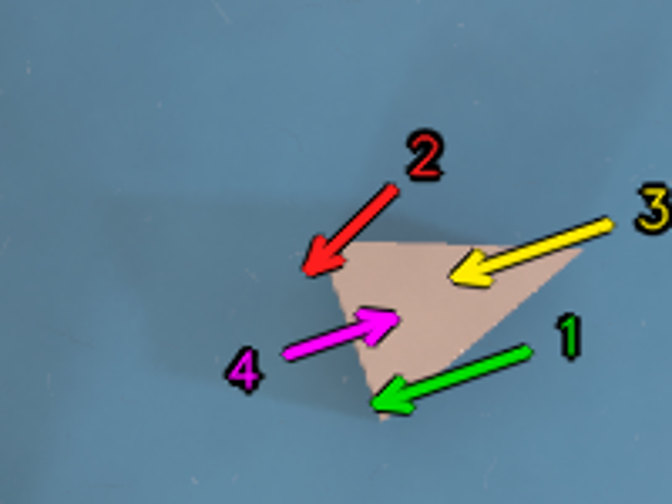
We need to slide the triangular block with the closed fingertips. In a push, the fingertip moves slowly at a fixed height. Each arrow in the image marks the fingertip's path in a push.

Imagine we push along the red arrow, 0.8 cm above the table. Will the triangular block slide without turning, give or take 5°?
No
